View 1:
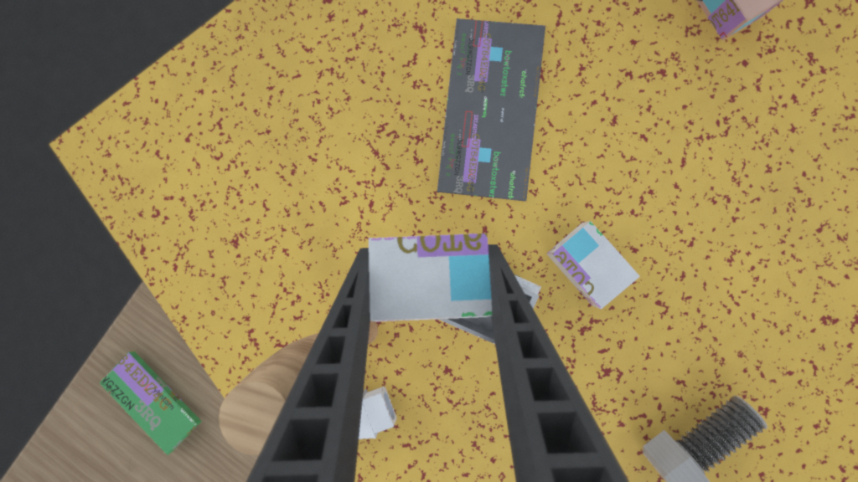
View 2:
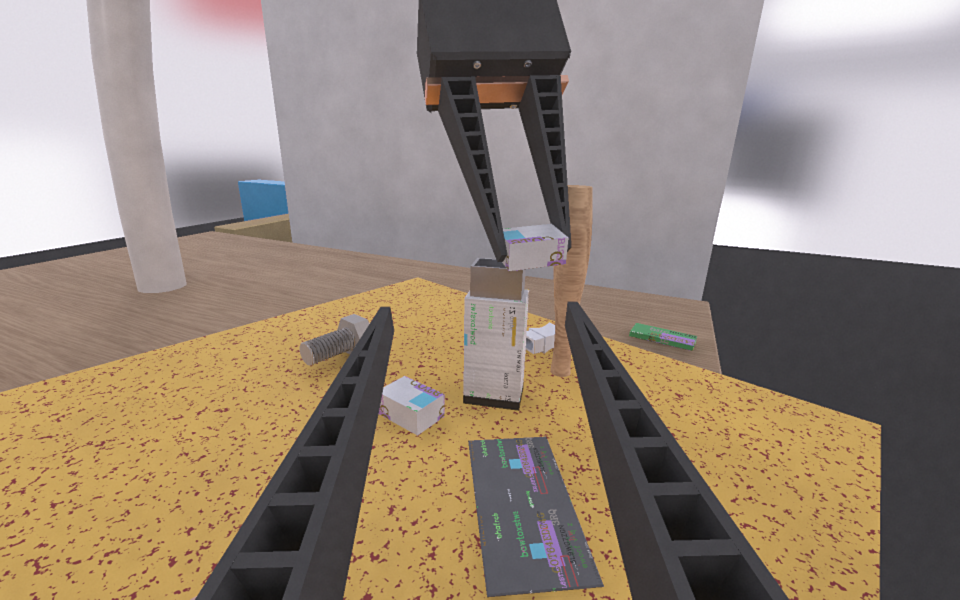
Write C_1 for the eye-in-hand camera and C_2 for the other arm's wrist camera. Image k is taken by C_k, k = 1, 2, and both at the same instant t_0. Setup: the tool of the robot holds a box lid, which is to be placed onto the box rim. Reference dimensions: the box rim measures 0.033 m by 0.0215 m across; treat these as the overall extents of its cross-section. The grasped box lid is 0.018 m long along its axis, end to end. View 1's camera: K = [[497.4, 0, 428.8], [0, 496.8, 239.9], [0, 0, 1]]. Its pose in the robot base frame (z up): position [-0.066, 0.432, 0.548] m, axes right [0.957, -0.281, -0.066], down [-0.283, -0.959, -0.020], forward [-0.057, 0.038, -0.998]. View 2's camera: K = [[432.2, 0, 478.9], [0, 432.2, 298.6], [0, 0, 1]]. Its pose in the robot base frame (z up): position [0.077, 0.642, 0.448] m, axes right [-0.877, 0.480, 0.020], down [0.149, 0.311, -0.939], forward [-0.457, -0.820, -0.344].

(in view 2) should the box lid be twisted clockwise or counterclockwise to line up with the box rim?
clockwise
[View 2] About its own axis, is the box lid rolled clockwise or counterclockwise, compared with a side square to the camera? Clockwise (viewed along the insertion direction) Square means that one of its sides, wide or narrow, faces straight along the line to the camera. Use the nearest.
counterclockwise
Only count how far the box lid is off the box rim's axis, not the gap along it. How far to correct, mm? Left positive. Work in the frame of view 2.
19.7 mm
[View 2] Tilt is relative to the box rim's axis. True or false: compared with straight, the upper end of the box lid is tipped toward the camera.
True
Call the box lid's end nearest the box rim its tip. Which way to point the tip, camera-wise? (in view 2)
Toward the camera.
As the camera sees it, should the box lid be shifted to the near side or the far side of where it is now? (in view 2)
the far side
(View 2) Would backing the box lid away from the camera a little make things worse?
No
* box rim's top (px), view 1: (482, 304)
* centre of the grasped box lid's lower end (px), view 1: (429, 281)
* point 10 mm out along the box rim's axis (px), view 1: (483, 308)
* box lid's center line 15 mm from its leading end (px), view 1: (429, 277)
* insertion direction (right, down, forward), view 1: [0.07, 0.02, 1.00]
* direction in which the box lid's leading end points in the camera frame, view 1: [0.00, 0.17, 0.98]
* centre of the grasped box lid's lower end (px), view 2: (530, 259)
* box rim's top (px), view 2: (499, 263)
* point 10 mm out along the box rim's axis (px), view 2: (499, 248)
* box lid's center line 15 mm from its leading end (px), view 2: (531, 237)
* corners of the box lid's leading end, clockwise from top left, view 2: (496, 255), (549, 248), (565, 264), (508, 271)
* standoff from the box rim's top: 4.1 mm
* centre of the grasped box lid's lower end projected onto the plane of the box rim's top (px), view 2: (529, 265)
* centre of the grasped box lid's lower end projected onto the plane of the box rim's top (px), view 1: (430, 281)
